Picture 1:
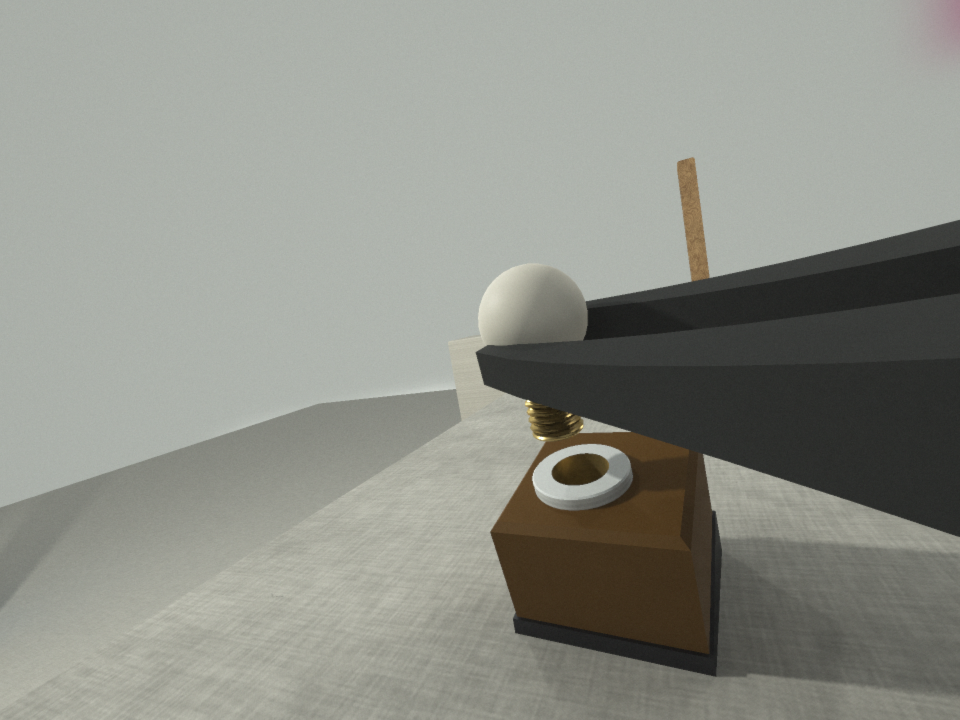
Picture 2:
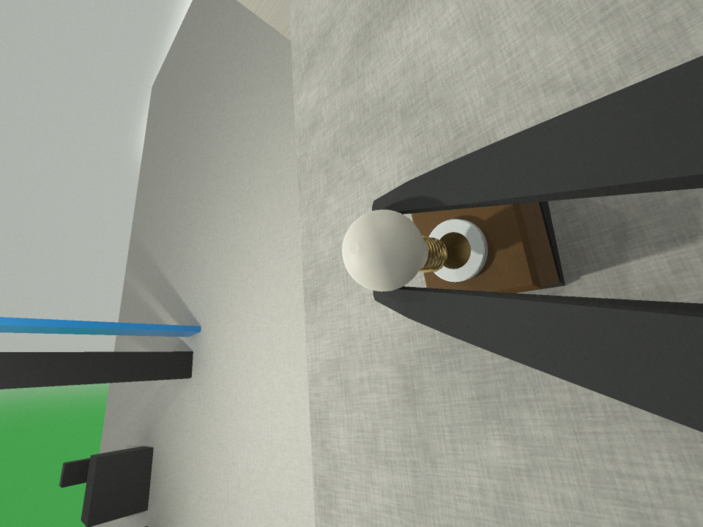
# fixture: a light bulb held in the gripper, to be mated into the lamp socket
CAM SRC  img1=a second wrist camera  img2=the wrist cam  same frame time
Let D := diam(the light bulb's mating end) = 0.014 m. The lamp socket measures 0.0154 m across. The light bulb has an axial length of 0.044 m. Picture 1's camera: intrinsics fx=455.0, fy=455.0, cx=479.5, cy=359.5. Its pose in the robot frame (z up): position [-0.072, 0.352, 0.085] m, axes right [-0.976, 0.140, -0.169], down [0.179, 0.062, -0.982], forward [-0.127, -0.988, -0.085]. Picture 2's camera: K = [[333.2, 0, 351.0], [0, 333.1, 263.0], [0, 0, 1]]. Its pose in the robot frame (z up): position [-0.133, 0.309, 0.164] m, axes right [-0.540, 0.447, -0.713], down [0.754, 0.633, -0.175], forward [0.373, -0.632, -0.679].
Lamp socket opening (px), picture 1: [579, 468]
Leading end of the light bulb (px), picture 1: [558, 430]
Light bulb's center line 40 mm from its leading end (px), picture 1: [523, 280]
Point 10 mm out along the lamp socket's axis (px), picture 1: [571, 435]
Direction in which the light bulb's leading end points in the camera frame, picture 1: [0.25, 0.95, 0.21]
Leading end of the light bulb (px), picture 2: [432, 255]
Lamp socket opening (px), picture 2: [452, 250]
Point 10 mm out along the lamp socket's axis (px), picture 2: [440, 250]
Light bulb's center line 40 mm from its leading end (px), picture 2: [362, 248]
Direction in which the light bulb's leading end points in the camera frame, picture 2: [0.71, 0.03, 0.71]
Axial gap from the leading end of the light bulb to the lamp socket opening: 12.0 mm
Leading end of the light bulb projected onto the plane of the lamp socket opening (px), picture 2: [446, 254]
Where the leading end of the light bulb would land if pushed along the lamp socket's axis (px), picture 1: [568, 470]
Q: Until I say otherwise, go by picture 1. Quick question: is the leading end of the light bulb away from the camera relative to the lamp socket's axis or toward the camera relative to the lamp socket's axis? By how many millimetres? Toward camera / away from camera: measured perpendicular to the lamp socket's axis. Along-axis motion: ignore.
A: Away, 0.3 mm
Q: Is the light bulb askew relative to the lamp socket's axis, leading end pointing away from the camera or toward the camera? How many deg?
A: Toward, 4°
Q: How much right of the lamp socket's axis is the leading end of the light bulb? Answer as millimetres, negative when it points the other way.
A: -3.1
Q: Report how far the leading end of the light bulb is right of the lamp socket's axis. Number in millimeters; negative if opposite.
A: -3.1
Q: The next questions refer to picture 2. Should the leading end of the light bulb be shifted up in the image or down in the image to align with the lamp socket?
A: Up
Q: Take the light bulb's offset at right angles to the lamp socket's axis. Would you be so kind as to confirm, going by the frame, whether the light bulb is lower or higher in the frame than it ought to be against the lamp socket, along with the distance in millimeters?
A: Lower, 1.6 mm
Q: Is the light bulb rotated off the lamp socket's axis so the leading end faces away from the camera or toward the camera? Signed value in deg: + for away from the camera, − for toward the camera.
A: -1
